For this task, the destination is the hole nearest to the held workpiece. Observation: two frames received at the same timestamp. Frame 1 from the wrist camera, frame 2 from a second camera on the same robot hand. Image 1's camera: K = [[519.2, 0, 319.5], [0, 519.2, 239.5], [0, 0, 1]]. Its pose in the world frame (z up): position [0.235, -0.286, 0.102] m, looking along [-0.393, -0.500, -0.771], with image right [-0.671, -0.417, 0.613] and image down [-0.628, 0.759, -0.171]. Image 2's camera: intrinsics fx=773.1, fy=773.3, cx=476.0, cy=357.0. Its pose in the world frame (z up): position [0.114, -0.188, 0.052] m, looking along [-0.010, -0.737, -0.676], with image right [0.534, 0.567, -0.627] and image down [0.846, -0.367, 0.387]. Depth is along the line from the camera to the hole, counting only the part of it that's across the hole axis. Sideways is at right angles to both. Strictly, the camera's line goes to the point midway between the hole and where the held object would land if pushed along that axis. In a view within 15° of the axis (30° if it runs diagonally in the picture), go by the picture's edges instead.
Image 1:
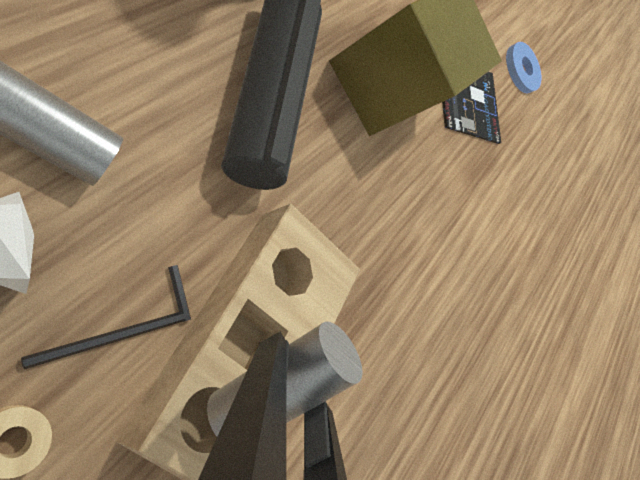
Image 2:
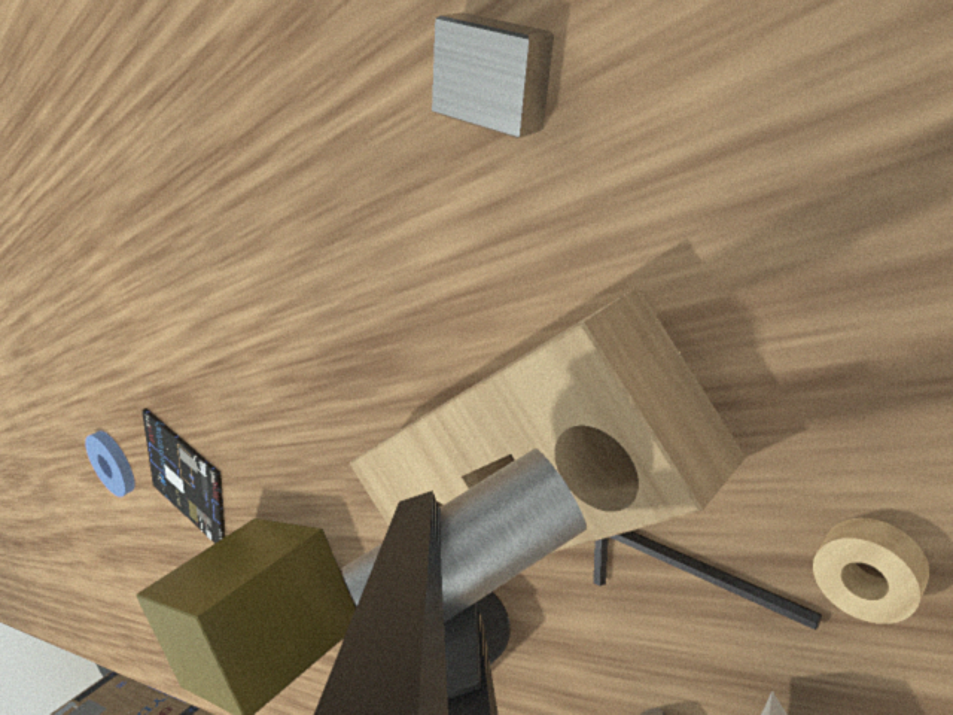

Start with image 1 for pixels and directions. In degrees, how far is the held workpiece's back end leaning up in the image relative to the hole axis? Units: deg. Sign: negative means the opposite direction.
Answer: +31
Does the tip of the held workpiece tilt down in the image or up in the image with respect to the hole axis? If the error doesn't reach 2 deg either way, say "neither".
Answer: down
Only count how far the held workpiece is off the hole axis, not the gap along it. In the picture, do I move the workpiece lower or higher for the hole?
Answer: Move it lower in the picture.
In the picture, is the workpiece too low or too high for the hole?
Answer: It's too high in the picture.
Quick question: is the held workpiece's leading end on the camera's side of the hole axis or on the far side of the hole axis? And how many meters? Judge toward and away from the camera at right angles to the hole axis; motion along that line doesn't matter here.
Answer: 0.002 m to the far side
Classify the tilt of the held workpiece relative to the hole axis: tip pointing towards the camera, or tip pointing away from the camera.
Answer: towards
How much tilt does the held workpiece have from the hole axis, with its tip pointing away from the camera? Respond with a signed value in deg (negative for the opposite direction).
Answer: -13
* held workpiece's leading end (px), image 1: x=230, y=418
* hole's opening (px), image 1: x=209, y=419
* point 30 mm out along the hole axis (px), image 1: x=253, y=428
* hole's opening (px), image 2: x=595, y=469
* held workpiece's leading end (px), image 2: x=559, y=489
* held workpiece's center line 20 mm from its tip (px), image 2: x=483, y=537
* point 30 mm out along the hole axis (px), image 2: x=518, y=540
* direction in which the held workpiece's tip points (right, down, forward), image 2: [0.85, -0.50, 0.16]
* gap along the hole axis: 0.011 m
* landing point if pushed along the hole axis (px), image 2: x=584, y=466
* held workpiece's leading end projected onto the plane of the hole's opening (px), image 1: x=216, y=415
